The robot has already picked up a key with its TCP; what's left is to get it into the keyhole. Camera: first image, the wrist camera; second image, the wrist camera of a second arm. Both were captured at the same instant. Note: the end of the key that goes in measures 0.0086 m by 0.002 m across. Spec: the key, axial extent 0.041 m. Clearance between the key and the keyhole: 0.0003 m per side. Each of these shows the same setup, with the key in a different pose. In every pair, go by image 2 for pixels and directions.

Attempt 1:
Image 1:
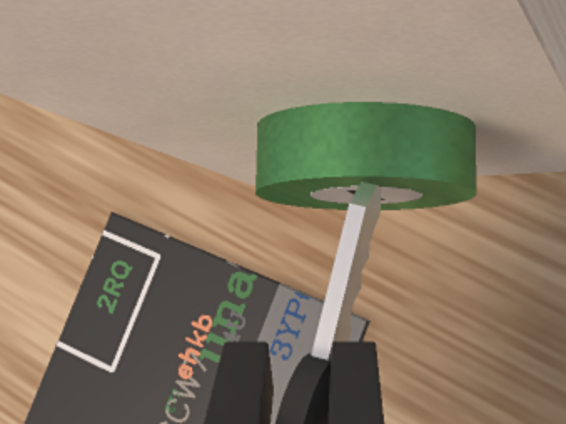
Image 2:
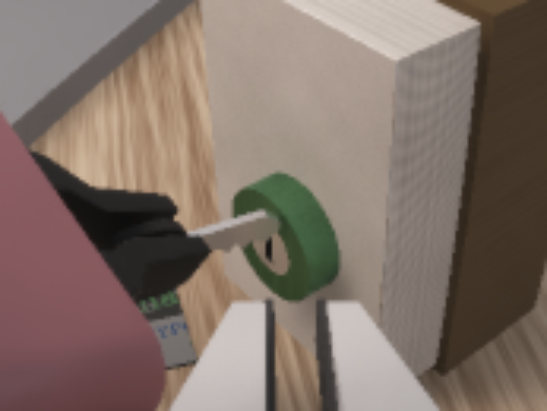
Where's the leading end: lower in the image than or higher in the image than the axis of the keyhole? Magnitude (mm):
3.8 mm higher
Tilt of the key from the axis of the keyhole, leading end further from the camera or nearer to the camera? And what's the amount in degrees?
9.7 degrees nearer
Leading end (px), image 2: [277, 222]
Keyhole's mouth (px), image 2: [268, 246]
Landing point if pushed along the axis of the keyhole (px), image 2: [278, 221]

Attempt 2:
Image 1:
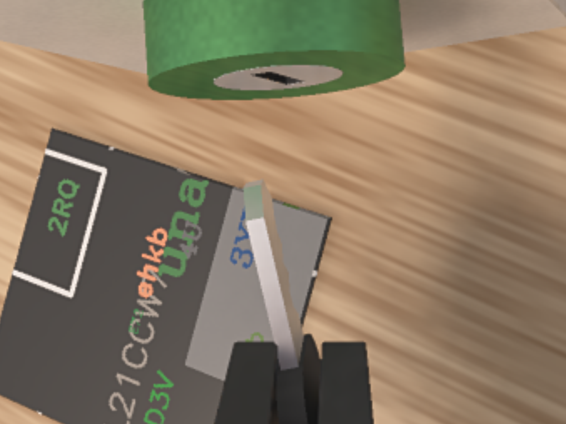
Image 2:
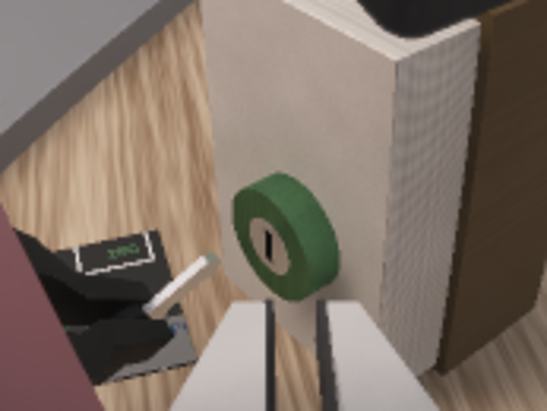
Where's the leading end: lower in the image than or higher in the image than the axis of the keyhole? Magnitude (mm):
3.3 mm higher
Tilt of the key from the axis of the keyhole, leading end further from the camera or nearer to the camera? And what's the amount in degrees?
13.7 degrees nearer
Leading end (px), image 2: [217, 257]
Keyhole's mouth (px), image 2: [268, 246]
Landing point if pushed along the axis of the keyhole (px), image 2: [258, 235]

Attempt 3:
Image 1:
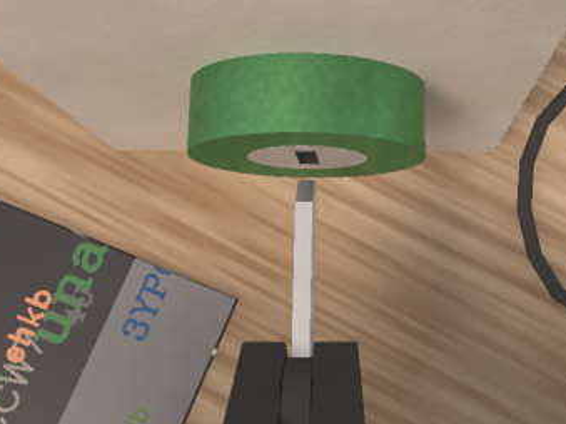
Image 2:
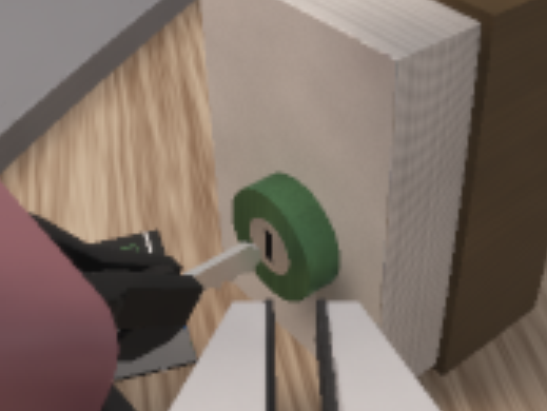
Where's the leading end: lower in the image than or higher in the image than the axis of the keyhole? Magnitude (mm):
0.0 mm
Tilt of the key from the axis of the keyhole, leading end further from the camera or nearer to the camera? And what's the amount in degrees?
0.0 degrees
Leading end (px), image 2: [258, 252]
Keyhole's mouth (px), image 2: [268, 246]
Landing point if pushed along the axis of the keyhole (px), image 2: [268, 246]

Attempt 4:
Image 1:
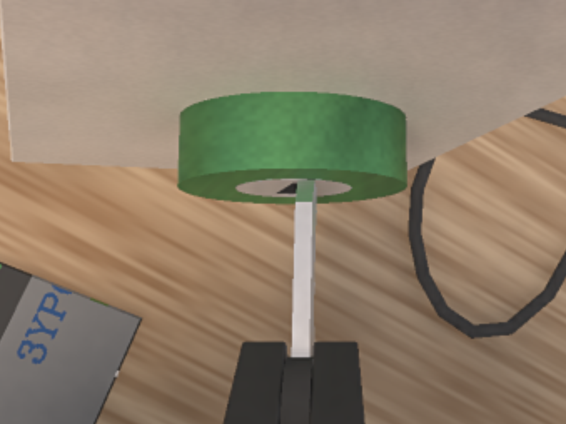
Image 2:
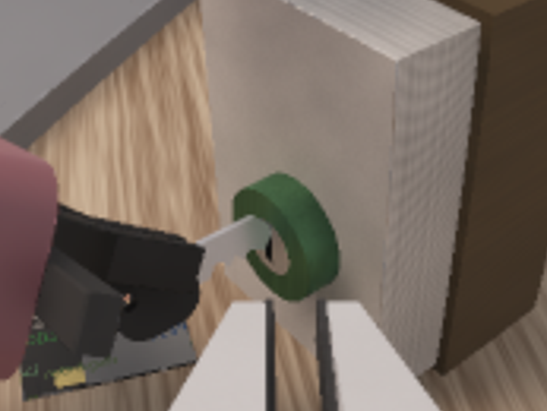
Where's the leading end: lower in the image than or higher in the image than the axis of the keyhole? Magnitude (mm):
3.8 mm higher
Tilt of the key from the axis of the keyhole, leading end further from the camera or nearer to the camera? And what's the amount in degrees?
0.7 degrees nearer
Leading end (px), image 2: [267, 227]
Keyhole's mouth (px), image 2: [268, 246]
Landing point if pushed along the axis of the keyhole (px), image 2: [268, 227]
